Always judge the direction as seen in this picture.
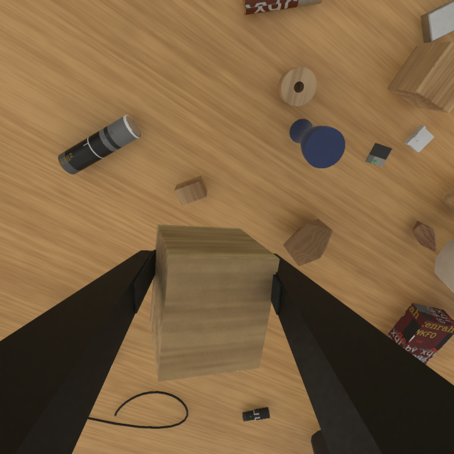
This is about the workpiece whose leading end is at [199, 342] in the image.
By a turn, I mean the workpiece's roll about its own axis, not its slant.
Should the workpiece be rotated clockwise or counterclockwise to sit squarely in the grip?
Clockwise
